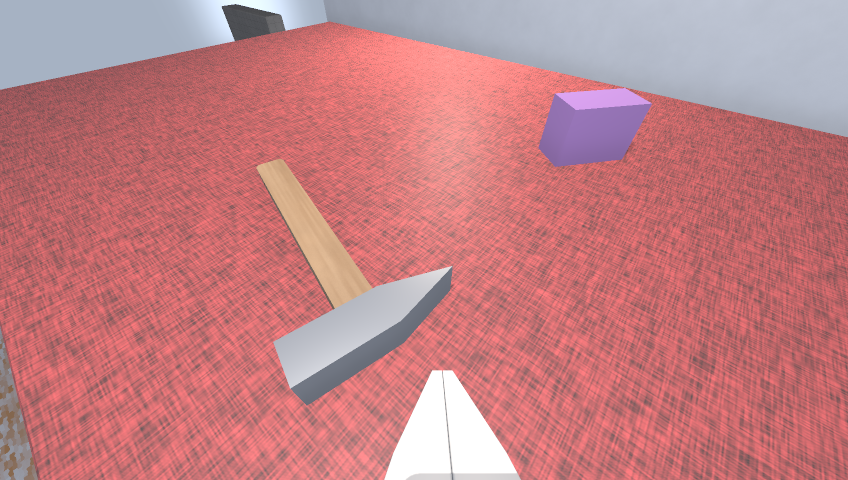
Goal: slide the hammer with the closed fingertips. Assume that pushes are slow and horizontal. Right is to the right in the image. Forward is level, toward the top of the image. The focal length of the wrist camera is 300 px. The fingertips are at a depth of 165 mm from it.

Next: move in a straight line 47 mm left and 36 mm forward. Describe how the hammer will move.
It slides along with almost no turn.

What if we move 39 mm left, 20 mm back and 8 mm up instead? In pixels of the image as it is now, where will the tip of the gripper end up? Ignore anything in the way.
(363, 416)

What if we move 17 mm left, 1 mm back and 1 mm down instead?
(411, 382)
